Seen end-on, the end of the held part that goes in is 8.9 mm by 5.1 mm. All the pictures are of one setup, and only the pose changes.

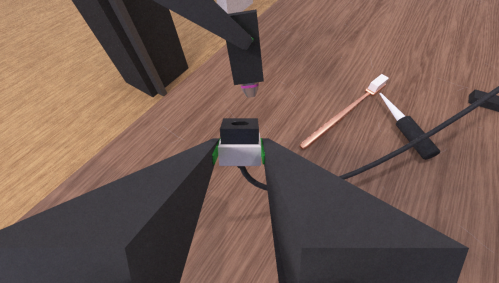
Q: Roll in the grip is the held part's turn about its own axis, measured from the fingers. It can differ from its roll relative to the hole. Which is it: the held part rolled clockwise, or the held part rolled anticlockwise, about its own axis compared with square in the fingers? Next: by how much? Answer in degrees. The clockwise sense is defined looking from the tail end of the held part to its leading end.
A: Clockwise, 0.8°
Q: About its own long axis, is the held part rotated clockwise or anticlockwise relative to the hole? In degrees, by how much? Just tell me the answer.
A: Clockwise, 1.8°
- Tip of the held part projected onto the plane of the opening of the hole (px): (251, 129)

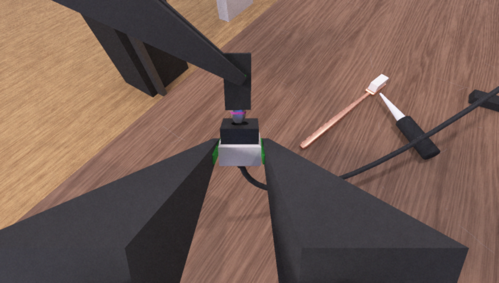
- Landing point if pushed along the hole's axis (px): (238, 124)

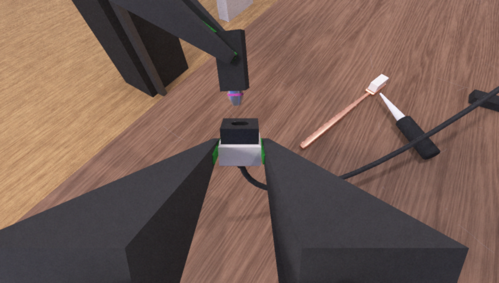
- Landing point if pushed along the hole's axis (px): (237, 124)

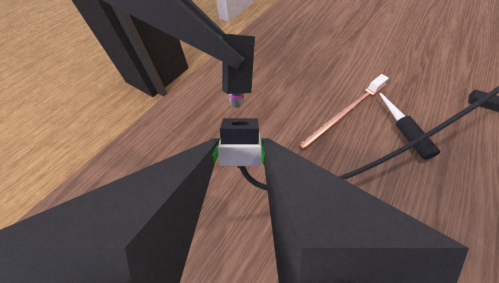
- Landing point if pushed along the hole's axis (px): (236, 122)

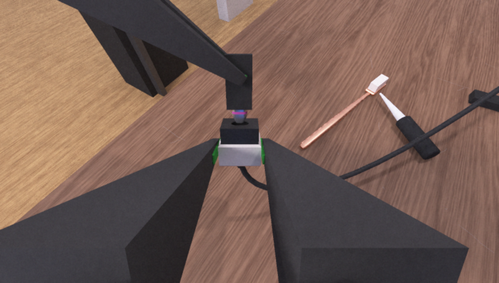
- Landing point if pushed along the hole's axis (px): (240, 123)

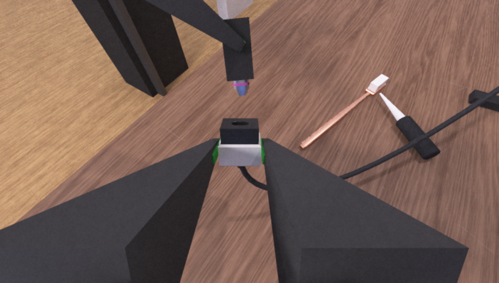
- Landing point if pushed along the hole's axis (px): (242, 123)

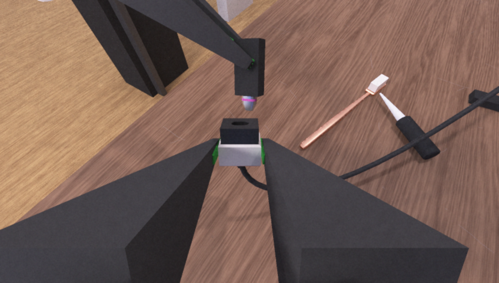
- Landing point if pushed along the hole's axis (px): (249, 123)
